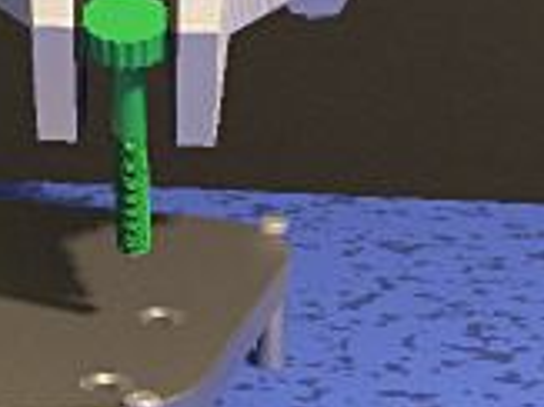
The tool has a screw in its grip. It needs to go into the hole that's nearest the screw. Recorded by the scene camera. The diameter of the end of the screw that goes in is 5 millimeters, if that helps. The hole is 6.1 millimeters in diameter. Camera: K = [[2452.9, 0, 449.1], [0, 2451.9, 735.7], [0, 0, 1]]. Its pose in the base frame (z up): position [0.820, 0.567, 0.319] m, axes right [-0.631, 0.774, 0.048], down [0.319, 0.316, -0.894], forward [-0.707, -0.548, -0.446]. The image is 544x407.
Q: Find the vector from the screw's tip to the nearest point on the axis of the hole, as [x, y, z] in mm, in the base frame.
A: [-8.5, -2.7, 0.0]

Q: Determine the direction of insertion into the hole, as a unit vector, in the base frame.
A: [0.00, 0.00, -1.00]

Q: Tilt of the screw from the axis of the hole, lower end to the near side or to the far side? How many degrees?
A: far side, 24.0°

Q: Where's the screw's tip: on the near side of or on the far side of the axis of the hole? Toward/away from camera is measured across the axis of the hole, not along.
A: near side

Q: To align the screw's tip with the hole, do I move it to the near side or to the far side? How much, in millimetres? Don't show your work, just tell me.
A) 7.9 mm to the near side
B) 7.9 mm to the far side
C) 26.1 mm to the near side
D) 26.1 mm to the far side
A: B
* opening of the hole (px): (162, 316)
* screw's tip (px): (133, 245)
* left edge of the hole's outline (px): (142, 316)
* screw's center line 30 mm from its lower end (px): (127, 71)
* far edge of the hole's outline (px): (162, 310)
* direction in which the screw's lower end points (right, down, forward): [-0.07, 0.63, 0.77]
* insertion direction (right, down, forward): [-0.05, 0.89, 0.45]
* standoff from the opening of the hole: 13.0 mm
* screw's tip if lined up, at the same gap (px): (162, 231)
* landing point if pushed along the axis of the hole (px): (134, 331)
